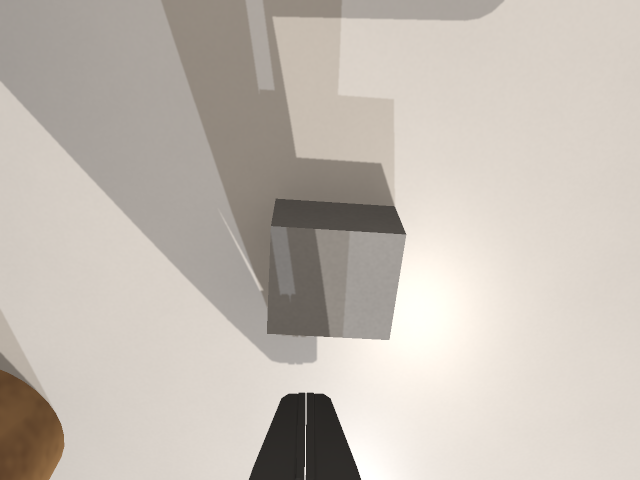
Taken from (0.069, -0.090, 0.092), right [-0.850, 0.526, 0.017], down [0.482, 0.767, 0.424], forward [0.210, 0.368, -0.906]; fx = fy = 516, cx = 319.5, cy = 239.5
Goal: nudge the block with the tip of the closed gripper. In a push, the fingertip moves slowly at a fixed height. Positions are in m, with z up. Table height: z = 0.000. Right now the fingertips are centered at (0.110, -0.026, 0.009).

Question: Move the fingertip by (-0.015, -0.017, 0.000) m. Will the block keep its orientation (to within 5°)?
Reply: Yes.
